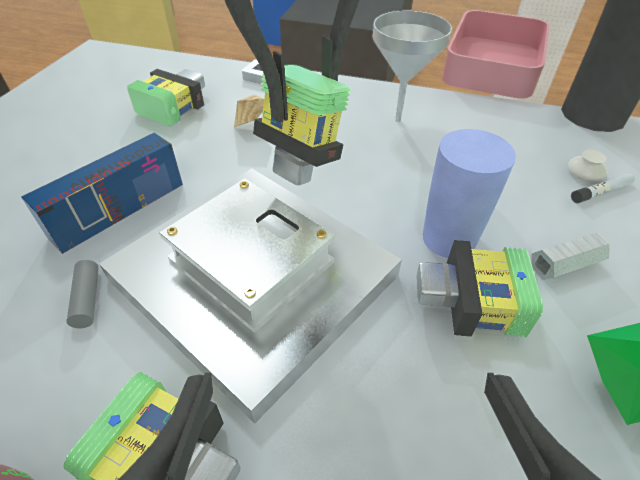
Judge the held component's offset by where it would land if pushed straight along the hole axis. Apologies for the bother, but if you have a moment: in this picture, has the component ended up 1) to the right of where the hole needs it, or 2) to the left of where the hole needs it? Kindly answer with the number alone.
1
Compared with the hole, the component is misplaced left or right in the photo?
Right
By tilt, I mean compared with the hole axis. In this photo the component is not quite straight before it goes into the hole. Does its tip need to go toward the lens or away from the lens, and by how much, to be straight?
Away from the lens, 12.5°
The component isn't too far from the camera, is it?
Yes, it is.
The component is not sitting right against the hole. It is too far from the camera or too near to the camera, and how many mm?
Too far from the camera, by 38.2 mm.
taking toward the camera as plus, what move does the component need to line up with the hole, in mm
+38.2 mm
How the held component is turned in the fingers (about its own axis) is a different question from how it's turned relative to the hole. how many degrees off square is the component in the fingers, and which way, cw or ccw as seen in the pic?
11.2° ccw
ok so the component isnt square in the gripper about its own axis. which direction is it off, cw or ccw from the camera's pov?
ccw
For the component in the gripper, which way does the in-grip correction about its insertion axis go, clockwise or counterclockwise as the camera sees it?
clockwise
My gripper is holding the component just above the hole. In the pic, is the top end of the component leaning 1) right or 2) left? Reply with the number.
1
